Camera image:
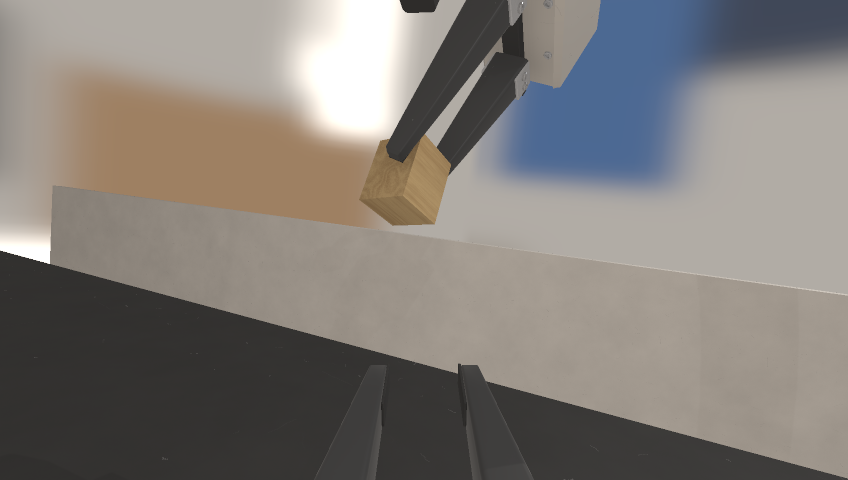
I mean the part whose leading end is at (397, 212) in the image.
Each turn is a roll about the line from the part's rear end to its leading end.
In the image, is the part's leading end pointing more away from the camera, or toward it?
Toward
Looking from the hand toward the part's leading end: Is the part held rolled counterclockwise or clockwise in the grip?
Clockwise
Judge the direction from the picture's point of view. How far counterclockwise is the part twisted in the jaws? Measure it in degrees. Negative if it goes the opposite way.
+18
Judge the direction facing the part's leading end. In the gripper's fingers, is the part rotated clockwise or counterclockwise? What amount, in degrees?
18 degrees counterclockwise
